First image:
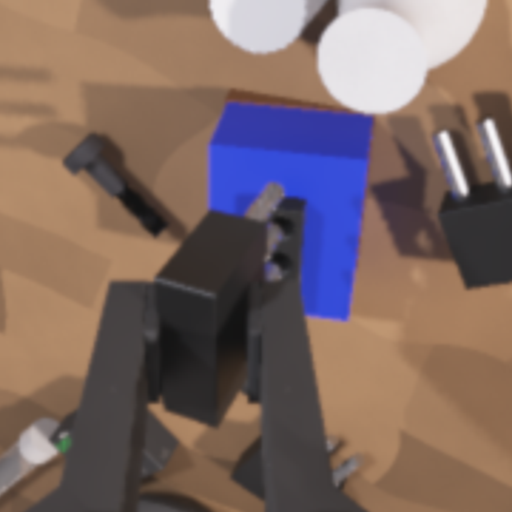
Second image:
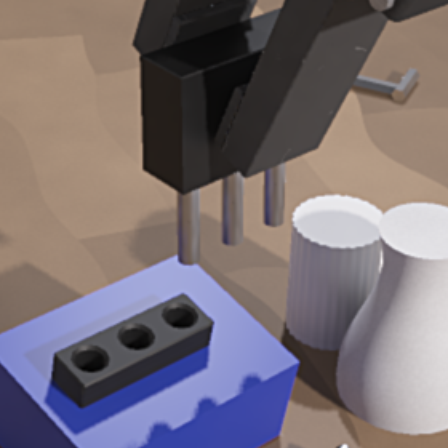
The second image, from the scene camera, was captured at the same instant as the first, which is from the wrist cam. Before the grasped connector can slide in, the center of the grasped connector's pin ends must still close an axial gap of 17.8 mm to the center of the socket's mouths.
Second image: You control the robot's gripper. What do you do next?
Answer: Tilt the grasped connector's tail end 9.1 degrees right and 8.8 degrees to the near side, pivoting on its tip. Shift the grasped connector 16 mm left and 16 mm to the near side. Then guide it straight in.
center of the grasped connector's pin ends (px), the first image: [273, 232]
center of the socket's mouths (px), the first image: [279, 263]
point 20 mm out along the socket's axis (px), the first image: [267, 310]
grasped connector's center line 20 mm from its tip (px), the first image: [240, 279]
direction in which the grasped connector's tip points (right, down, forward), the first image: [0.41, -0.56, 0.72]
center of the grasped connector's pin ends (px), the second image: [232, 240]
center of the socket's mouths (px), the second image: [136, 336]
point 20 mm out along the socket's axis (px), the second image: [147, 269]
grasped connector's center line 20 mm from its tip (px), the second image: [232, 159]
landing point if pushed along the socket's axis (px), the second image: [220, 298]
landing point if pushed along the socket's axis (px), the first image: [284, 192]
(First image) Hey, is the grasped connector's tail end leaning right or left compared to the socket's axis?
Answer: left
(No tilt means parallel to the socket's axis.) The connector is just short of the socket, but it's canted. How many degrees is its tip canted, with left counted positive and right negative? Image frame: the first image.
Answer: -12.4°
